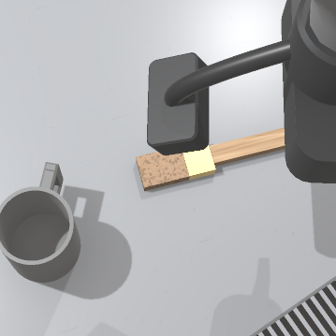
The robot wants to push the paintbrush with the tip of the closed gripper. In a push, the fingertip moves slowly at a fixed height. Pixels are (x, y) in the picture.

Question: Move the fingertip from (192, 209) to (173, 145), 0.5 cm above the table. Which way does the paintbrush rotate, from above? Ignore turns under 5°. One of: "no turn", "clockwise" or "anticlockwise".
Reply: clockwise
